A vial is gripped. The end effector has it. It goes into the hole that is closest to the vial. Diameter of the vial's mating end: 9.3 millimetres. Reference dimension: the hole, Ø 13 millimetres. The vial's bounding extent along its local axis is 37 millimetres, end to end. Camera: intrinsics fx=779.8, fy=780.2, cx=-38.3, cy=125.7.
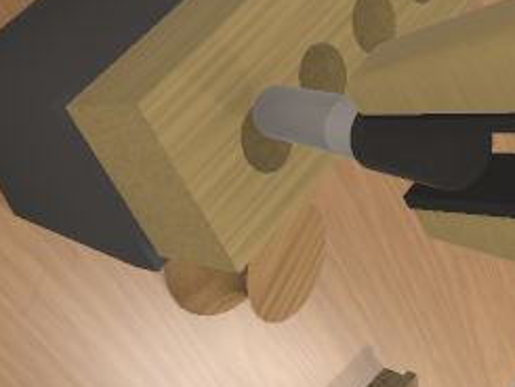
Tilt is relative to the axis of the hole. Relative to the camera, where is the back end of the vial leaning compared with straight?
Toward the camera
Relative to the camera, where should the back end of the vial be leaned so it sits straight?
Away from the camera
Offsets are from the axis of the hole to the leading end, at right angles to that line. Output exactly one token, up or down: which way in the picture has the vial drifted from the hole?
up
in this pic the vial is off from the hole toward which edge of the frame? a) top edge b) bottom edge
a
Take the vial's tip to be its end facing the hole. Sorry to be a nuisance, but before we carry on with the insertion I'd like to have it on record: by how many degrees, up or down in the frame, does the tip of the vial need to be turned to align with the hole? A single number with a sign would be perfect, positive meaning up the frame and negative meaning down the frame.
-9°
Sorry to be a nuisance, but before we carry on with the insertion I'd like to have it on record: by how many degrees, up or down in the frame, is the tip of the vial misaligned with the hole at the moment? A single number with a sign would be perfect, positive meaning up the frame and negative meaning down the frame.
+9°
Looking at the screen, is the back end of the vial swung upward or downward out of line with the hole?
downward
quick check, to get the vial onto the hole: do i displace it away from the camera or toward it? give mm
away from the camera, 1.1 mm
